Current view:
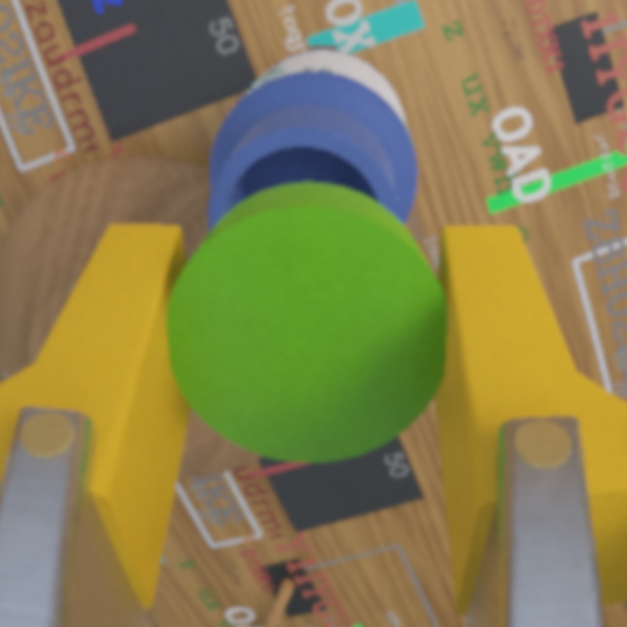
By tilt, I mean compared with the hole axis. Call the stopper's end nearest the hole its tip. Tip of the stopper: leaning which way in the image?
Left
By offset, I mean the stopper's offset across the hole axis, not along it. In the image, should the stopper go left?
Yes
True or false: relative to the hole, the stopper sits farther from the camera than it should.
False
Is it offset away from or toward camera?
Toward
